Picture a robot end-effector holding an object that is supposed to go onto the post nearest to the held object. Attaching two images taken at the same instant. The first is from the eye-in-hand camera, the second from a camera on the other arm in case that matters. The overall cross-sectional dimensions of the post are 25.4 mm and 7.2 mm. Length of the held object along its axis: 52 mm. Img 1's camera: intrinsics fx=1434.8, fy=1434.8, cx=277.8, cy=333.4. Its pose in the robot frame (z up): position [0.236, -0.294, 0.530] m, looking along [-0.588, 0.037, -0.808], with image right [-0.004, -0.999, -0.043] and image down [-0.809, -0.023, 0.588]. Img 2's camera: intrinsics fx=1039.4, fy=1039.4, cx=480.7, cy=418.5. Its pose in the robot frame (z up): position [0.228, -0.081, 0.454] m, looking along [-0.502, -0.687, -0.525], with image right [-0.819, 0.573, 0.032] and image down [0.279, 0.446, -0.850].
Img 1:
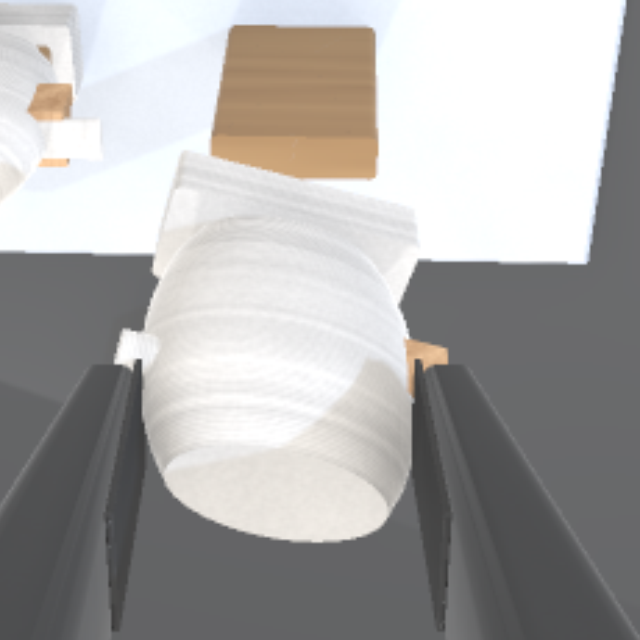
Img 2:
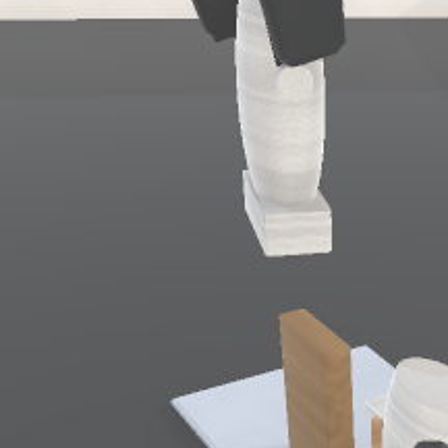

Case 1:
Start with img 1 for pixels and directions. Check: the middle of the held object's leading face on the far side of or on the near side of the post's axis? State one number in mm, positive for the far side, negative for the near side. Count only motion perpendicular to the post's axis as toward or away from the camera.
-5.3
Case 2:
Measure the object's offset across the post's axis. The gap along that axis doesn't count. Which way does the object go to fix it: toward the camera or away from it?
Away from the camera, 5.3 mm.
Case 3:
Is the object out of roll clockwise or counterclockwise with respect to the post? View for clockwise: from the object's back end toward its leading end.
clockwise
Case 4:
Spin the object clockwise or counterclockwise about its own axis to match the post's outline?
counterclockwise
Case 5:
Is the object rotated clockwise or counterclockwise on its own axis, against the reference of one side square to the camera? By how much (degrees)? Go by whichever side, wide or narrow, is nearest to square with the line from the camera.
14° clockwise
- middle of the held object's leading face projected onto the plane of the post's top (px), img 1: (293, 126)
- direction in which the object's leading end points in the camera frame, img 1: [0.02, -0.62, 0.79]
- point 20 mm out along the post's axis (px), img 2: (309, 254)
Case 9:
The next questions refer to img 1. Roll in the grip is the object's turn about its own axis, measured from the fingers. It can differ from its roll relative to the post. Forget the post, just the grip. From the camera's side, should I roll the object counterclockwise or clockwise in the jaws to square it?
counterclockwise
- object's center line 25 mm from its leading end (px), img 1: (282, 336)
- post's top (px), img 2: (314, 331)
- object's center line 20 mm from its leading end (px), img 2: (282, 141)
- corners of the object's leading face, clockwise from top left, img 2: (244, 208), (304, 205), (333, 252), (266, 257)
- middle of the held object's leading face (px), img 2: (286, 229)
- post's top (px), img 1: (293, 158)
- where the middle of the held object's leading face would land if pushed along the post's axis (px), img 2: (294, 336)
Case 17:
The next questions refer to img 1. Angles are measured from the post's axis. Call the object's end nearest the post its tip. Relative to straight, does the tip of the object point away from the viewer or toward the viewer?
toward
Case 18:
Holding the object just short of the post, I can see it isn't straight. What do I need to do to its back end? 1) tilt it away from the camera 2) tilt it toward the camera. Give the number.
2
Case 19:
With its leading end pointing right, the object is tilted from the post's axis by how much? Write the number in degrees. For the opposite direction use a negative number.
-1
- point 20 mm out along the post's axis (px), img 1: (288, 227)
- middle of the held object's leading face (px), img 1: (286, 221)
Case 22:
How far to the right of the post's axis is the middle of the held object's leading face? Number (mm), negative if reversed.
-0.4
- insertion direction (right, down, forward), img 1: [0.04, -0.59, 0.81]
